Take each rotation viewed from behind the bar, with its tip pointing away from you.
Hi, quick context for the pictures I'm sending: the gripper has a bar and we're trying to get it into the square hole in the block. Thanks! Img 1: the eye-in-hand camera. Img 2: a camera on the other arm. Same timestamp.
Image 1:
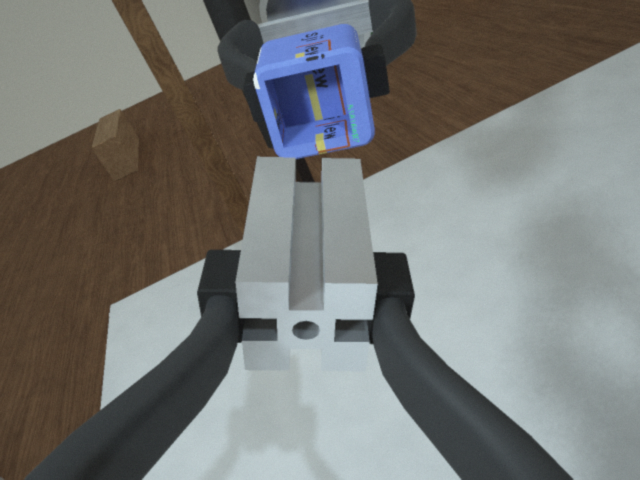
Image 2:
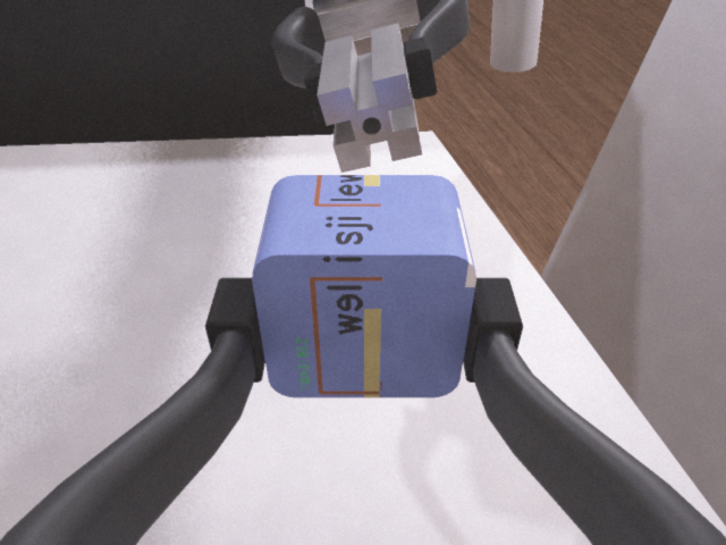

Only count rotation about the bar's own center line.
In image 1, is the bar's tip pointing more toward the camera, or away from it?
Away
